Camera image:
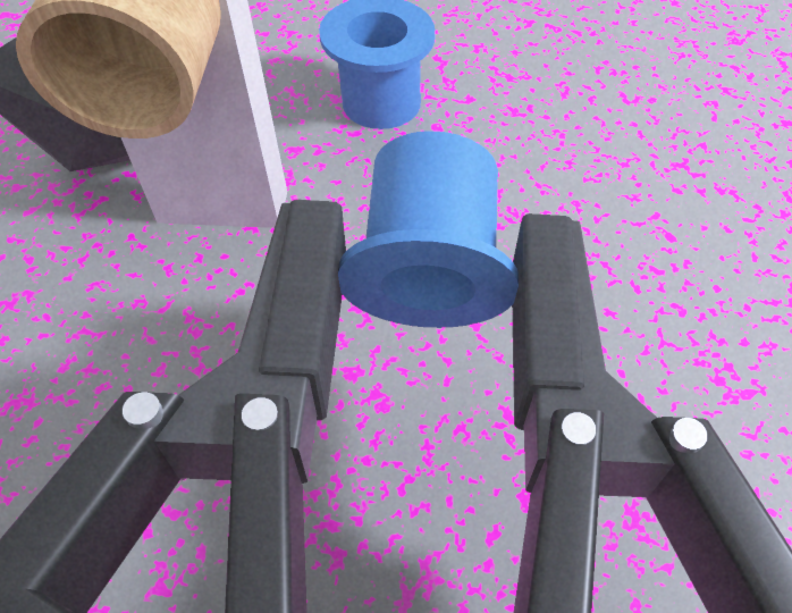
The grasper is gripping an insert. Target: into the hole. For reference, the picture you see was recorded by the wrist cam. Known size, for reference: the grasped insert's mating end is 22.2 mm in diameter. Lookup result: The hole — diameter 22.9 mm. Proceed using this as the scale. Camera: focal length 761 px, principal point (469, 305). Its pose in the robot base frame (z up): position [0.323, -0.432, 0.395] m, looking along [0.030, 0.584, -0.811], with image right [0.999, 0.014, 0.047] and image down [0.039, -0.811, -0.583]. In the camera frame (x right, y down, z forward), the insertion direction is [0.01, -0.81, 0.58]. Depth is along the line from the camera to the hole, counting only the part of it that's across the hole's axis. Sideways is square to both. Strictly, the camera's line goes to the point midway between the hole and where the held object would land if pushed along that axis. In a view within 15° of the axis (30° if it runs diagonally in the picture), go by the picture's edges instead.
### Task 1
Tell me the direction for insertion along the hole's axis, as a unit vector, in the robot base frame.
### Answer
[0.00, 1.00, 0.00]

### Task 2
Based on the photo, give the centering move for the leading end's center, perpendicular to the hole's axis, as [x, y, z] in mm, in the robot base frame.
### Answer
[-53.9, 0.0, 15.1]

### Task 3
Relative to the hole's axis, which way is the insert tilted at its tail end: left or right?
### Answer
Right

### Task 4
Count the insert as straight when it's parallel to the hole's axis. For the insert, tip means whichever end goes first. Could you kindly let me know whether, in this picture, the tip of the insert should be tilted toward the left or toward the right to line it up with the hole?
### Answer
The tip should be tilted toward the right.

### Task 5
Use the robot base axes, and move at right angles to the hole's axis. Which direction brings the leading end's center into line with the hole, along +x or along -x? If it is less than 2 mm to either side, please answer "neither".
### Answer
-x

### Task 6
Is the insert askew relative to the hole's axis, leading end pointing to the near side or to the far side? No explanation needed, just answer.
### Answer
Near side

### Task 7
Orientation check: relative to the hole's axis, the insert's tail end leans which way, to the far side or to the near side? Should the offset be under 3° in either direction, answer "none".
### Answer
Far side

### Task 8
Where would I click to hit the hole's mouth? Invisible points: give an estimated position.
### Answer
(107, 75)

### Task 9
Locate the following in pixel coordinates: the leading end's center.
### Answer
(436, 171)

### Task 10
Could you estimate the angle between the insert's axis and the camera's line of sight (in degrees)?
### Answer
53°

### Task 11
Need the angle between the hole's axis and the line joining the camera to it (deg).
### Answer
44°

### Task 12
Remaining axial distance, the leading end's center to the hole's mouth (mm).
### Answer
3.3 mm

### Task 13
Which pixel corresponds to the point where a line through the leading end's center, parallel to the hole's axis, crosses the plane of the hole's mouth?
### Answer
(436, 158)

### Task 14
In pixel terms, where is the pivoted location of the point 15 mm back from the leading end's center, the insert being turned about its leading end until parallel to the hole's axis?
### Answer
(432, 235)
